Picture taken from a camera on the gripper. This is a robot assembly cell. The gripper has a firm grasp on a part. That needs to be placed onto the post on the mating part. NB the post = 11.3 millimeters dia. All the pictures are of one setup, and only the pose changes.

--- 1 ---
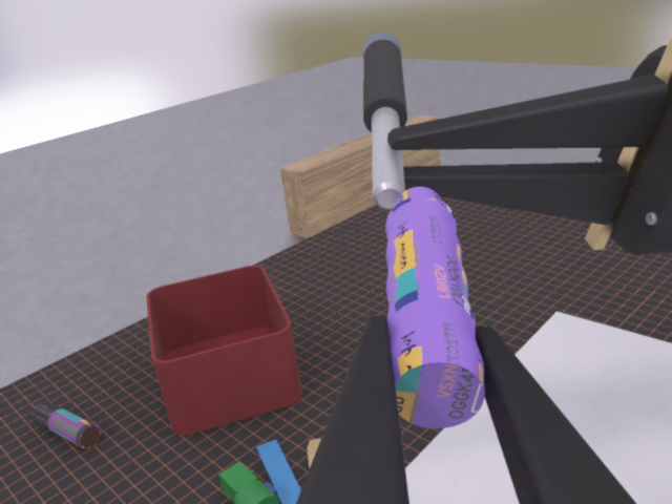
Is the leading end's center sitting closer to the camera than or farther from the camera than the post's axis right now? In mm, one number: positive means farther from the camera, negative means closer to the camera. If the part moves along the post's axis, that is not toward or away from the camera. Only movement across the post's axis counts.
1.8
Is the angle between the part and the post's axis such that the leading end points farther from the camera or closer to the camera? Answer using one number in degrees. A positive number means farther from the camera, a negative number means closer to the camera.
5.7
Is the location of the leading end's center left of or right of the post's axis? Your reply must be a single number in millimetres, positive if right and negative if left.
9.7
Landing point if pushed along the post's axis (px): [418, 200]

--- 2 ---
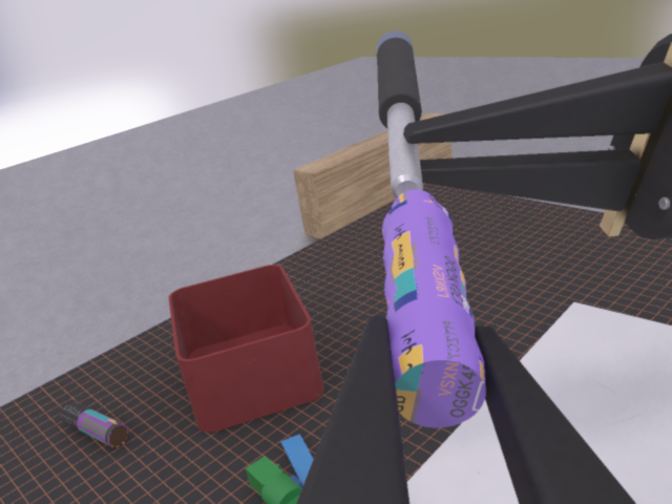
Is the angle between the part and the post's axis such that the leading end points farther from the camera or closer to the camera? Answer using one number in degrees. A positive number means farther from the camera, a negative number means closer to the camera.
6.6
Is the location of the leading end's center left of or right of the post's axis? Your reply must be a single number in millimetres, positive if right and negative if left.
2.0
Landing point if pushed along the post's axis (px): [412, 190]

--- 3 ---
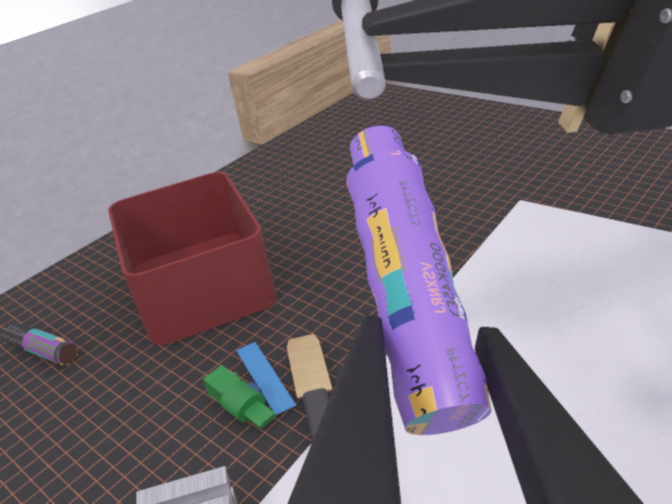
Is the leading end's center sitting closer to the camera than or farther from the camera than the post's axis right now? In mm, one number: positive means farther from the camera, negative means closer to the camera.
2.8
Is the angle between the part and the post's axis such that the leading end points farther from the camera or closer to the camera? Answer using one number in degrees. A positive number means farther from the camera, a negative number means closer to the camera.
-11.3
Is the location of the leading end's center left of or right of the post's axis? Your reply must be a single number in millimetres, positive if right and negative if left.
-0.8
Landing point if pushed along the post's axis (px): [367, 95]
